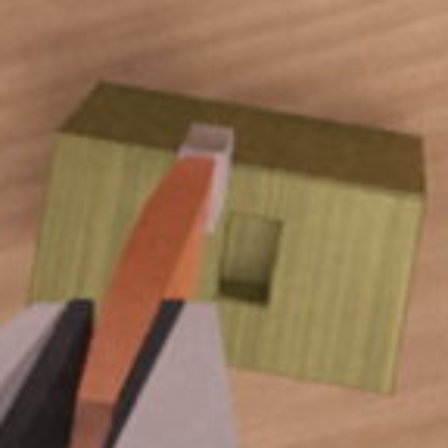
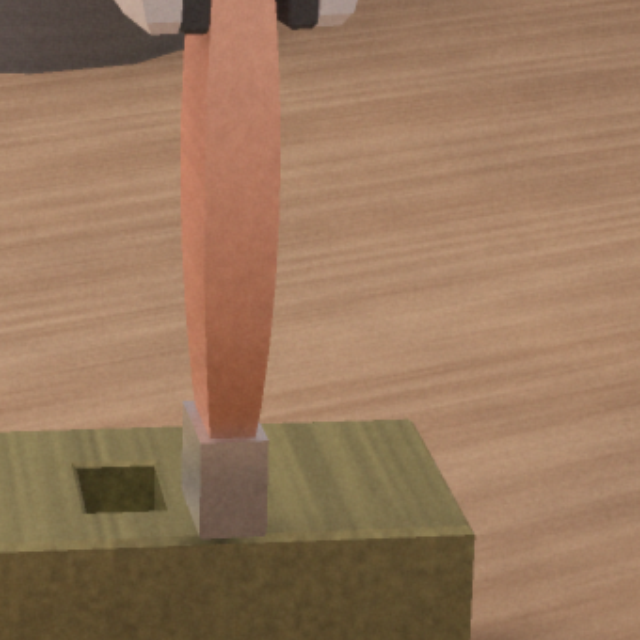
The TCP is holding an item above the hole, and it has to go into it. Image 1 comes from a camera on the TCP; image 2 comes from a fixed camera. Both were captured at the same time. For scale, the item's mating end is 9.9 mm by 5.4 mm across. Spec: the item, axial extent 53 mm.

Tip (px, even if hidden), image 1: (209, 162)
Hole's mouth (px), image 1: (247, 260)
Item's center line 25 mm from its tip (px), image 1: (167, 260)
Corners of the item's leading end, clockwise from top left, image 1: (194, 123), (233, 129), (223, 200), (184, 194)
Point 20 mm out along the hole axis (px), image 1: (222, 351)
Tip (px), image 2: (223, 515)
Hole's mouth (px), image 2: (121, 485)
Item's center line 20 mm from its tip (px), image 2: (227, 280)
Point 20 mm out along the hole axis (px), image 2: (121, 260)
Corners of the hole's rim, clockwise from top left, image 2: (76, 463), (154, 460), (168, 508), (87, 511)
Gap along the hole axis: 2.2 mm
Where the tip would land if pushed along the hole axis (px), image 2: (223, 541)
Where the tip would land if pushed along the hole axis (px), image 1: (212, 155)

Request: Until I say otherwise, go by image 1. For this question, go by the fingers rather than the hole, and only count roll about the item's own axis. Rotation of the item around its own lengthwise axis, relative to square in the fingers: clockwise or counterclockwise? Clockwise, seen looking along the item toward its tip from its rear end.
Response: Clockwise

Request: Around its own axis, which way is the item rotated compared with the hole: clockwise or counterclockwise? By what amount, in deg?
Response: Counterclockwise, 2 degrees

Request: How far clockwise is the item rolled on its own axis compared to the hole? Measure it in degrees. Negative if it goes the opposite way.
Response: -2

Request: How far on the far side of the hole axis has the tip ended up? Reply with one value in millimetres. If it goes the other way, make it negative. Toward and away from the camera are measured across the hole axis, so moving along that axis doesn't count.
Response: -11.8

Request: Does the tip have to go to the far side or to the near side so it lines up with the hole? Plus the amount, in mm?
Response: Far side, 11.8 mm

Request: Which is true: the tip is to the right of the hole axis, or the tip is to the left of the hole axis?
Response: Left
